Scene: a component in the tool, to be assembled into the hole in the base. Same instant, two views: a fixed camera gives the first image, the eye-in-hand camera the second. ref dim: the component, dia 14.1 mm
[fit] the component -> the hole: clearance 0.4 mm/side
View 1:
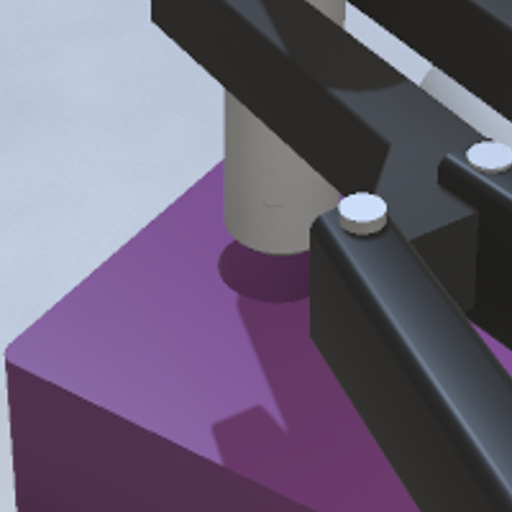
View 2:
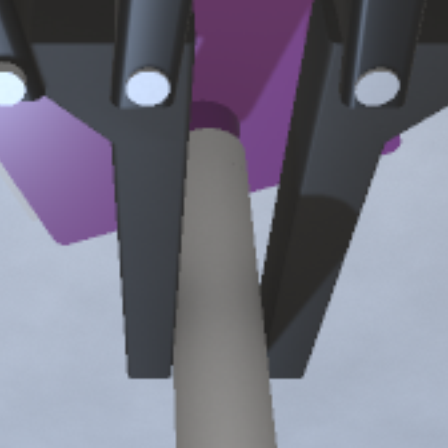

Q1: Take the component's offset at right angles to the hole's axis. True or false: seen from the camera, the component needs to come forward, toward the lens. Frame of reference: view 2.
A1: False
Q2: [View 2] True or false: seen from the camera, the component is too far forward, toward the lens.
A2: True
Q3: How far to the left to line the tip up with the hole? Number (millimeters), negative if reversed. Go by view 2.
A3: 1
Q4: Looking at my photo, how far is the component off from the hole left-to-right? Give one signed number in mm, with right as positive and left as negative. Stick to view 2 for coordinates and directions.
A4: +1 mm
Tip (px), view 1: x=280, y=230
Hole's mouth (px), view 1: x=276, y=265
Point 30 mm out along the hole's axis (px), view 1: x=279, y=73
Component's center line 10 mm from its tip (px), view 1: x=281, y=167
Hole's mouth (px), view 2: x=200, y=132
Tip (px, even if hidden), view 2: x=205, y=151
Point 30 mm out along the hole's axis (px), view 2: x=209, y=251
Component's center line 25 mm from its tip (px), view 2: x=212, y=254
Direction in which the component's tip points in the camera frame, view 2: [0.00, -0.79, 0.61]
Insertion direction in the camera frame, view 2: [0.00, -0.79, 0.62]
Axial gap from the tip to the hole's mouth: 7 mm
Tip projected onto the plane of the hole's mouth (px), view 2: x=203, y=126
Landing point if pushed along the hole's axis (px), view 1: x=280, y=273
